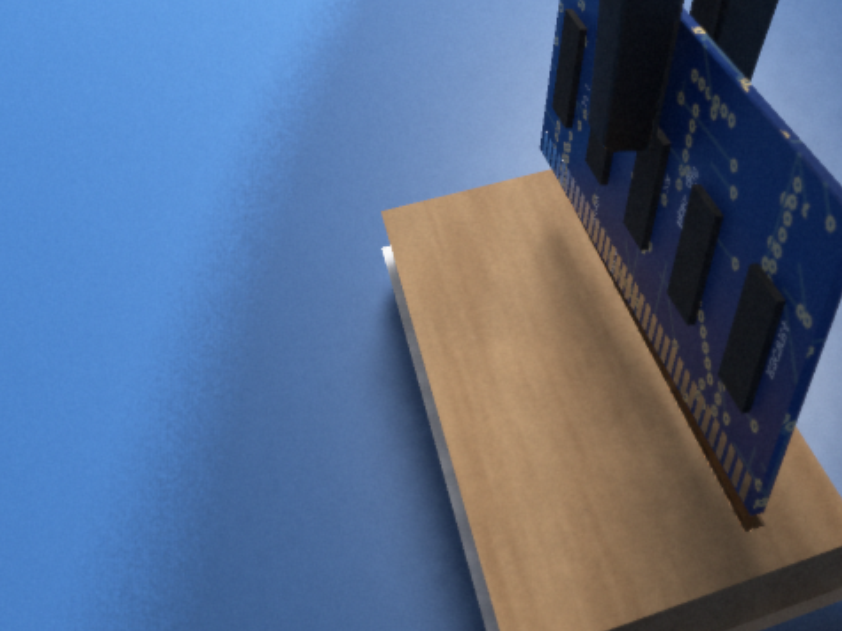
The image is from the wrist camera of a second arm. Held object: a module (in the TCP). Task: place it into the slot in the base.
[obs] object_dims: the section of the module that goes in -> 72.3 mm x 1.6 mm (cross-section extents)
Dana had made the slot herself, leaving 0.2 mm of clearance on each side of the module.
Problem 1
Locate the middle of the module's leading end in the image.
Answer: (632, 300)
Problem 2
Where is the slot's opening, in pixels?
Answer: (644, 324)
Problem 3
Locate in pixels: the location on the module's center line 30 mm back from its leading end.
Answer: (677, 86)
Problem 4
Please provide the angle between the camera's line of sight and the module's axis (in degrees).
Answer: 52.8°
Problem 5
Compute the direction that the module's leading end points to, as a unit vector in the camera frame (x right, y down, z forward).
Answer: [-0.21, 0.77, 0.60]
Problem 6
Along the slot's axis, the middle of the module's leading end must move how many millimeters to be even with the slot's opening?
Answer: 5.9 mm
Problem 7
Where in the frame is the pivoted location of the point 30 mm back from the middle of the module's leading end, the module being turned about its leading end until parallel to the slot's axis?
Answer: (606, 87)
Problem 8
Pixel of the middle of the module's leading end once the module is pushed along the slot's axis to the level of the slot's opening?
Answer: (636, 335)
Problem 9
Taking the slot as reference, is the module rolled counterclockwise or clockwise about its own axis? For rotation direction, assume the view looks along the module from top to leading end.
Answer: Counterclockwise
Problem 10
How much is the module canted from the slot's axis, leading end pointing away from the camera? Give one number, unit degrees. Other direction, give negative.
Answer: -0.8
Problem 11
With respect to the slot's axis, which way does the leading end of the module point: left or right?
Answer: Left
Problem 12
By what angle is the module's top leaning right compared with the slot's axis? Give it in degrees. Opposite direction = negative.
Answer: 15.0
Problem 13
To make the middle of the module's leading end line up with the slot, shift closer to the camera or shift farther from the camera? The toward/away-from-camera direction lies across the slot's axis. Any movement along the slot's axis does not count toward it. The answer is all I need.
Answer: Farther
